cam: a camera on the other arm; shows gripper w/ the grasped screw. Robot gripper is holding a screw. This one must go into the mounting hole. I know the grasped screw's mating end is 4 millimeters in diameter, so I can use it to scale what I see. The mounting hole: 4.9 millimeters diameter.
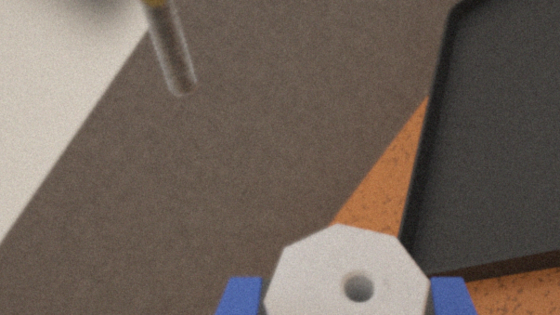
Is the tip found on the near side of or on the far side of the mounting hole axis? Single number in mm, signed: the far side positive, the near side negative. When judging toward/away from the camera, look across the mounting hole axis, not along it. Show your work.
Tip at (183, 87), mounting hole at (359, 286)
Gap along the axis ≈ 21.8 mm
Pushed straight in, it lands at (214, 185)
Its miss has a component of 121.9 px to the far side
Scale that way ≈ 4.87 px/mm
Offset = 121.9 / 4.87 = 25.0 mm
=> +25.0
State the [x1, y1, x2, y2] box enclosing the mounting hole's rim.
[343, 273, 375, 301]
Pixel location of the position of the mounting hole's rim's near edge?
(362, 300)
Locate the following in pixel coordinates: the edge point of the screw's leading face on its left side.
(169, 89)
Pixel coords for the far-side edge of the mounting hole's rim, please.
(356, 273)
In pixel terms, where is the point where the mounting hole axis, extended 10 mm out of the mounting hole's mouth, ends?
(362, 253)
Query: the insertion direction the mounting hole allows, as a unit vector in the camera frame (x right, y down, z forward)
[-0.02, 0.56, 0.83]
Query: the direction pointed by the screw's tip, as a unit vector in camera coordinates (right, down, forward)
[-0.02, 0.56, 0.83]
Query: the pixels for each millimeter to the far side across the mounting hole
5.7
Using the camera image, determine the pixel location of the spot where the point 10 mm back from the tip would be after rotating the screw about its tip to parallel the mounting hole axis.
(163, 24)
